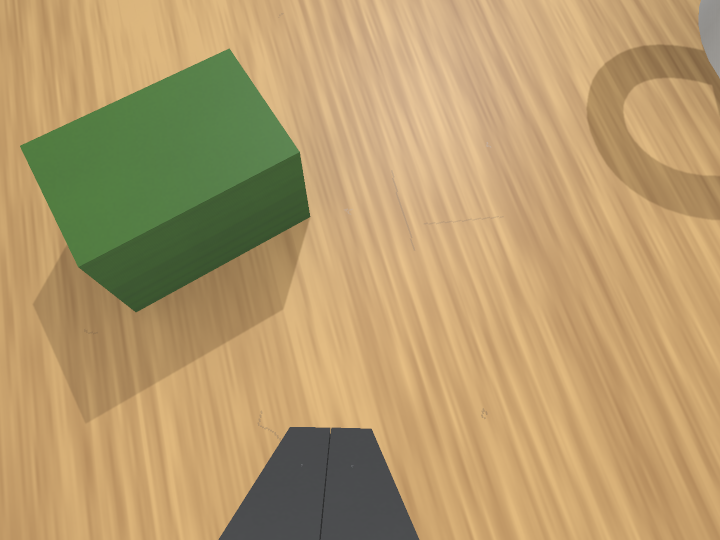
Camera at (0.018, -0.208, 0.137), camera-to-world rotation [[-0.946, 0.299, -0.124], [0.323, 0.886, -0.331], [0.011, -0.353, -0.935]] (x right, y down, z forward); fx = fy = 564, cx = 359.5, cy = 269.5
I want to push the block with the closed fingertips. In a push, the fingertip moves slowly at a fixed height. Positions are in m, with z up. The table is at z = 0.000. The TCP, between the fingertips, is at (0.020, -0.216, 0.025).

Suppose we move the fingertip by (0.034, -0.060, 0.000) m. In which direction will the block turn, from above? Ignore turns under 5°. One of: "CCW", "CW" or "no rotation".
CW
